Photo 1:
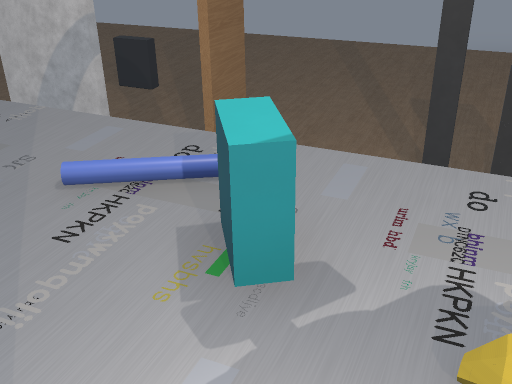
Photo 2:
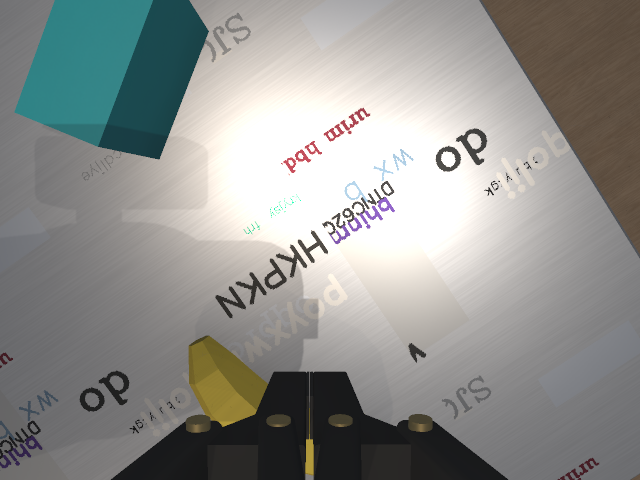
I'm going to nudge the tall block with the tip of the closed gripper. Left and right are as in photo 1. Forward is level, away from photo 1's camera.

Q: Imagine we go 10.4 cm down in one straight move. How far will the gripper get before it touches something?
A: All the way
